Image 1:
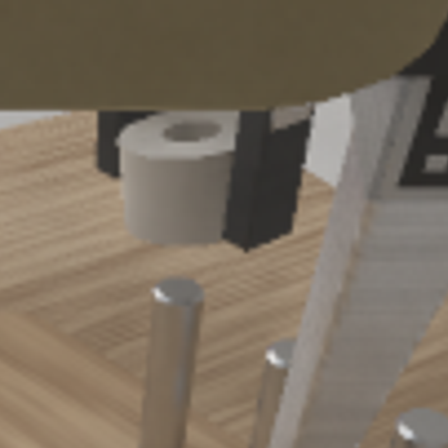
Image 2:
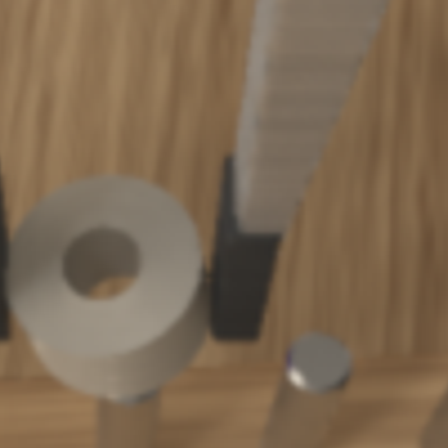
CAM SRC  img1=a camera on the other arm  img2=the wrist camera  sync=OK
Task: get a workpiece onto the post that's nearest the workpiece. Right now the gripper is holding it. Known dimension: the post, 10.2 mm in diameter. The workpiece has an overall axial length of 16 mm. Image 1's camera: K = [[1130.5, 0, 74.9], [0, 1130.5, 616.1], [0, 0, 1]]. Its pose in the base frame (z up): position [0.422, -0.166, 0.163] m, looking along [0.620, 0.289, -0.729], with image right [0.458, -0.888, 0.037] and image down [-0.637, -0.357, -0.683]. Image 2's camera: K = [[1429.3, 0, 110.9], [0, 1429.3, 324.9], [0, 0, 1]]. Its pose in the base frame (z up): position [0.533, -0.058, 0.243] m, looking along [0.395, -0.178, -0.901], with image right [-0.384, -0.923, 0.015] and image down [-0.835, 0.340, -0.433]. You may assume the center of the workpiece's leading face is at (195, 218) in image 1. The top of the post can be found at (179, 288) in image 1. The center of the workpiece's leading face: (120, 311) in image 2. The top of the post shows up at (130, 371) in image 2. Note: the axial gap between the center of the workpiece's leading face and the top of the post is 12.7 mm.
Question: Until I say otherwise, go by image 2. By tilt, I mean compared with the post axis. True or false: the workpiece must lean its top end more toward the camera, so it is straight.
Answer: False

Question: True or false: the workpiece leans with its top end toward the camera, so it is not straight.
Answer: True

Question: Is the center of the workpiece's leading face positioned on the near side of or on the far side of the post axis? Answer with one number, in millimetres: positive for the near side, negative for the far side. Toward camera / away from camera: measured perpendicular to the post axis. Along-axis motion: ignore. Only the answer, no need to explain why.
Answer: -3.9

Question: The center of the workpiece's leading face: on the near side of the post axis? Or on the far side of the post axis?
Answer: Far side

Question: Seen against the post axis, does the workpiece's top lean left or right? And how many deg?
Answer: 10 degrees left

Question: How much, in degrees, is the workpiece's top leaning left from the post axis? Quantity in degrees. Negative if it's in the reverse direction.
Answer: 10
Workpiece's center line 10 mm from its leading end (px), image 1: (193, 165)
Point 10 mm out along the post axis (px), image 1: (185, 241)
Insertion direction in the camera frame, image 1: [-0.04, 0.68, 0.73]
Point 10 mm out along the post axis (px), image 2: (132, 343)
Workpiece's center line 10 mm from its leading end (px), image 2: (109, 282)
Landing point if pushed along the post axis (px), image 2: (118, 347)
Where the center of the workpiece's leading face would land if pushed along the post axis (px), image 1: (188, 278)

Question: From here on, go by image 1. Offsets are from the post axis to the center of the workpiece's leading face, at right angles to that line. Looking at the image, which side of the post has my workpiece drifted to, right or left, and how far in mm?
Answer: Right, 1.4 mm

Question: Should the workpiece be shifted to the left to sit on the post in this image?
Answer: Yes

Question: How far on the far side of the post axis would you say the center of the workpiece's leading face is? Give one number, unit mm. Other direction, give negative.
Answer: 4.1
